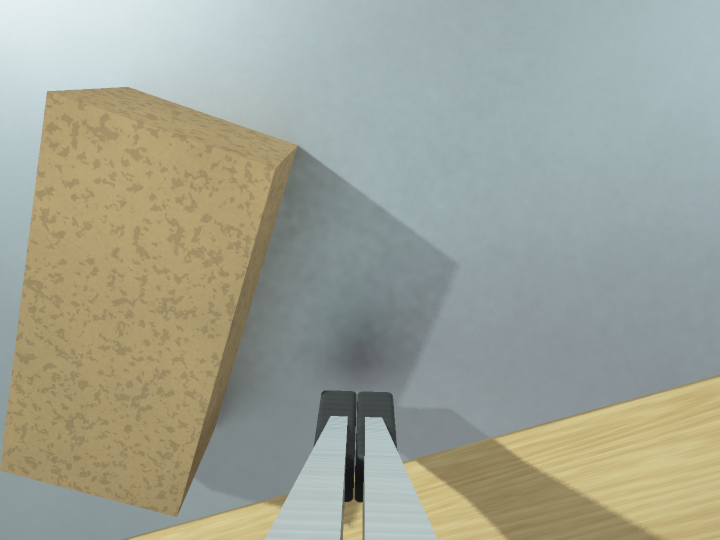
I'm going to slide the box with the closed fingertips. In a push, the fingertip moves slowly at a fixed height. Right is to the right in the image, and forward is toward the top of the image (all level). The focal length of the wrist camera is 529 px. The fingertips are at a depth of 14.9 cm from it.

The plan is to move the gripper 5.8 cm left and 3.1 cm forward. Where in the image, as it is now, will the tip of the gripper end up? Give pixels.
(135, 312)

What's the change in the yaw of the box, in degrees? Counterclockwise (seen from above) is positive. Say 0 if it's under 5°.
-16

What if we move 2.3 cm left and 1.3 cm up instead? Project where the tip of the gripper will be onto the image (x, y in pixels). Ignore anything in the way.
(265, 441)

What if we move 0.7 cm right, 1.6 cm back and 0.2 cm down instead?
(380, 453)

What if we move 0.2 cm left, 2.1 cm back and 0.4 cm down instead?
(351, 463)

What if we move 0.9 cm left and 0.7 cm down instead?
(326, 397)

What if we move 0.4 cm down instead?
(356, 402)
